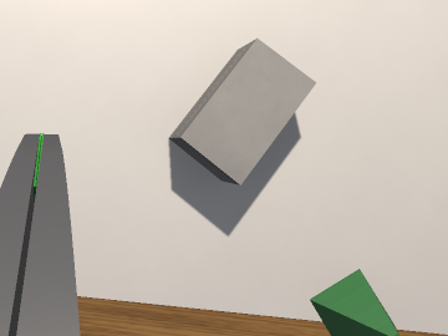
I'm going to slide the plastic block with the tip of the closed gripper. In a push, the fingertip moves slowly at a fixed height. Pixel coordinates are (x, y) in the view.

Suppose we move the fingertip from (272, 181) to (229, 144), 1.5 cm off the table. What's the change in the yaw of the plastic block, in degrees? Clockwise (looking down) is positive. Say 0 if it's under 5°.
20
